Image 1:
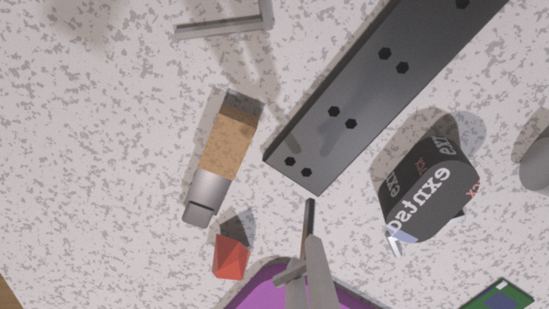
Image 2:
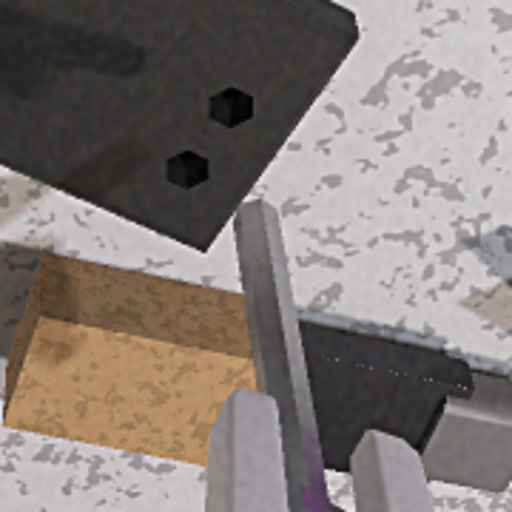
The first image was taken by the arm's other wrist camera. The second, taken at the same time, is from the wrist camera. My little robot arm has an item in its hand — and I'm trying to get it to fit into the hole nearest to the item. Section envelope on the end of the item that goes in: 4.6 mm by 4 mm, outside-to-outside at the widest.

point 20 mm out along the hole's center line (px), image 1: (307, 197)
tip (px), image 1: (310, 201)
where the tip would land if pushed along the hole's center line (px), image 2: (240, 95)
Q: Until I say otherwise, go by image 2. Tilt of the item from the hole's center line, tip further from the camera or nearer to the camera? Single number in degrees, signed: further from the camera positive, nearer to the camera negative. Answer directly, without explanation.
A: -4
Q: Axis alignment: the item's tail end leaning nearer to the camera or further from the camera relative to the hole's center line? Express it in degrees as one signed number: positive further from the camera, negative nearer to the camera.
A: 4
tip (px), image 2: (254, 213)
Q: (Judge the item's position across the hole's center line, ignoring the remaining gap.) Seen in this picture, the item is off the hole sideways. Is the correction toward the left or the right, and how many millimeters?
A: Toward the left, 1.2 mm
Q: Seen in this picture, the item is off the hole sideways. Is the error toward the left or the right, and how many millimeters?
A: Toward the right, 1.2 mm
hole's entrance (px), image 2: (230, 107)
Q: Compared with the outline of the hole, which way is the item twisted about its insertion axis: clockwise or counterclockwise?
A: It's twisted clockwise.
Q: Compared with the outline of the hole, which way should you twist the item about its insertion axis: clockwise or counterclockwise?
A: Twist it counterclockwise.
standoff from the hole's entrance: 21.2 mm
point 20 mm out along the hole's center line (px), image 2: (242, 219)
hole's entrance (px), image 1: (306, 172)
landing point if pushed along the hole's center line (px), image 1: (309, 174)
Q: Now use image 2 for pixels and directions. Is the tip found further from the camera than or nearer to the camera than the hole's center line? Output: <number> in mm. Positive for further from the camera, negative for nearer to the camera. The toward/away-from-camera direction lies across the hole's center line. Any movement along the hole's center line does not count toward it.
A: -1.4
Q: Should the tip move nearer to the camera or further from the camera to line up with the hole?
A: further
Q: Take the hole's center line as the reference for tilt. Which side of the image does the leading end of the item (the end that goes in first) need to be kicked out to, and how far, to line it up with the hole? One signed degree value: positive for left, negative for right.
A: -2°
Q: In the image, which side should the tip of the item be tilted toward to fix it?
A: Right
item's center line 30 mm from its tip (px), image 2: (292, 448)
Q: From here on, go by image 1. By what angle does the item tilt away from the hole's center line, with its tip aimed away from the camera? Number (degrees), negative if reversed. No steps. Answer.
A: -1
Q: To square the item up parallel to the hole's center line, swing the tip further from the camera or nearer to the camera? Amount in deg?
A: further, 1 degree
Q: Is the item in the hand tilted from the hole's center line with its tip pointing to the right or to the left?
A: right
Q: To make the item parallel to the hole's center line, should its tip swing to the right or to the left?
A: left
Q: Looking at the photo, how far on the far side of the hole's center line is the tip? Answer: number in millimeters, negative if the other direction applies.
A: 1.3
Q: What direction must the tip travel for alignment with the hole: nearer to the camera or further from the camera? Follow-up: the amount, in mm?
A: nearer, 1.3 mm
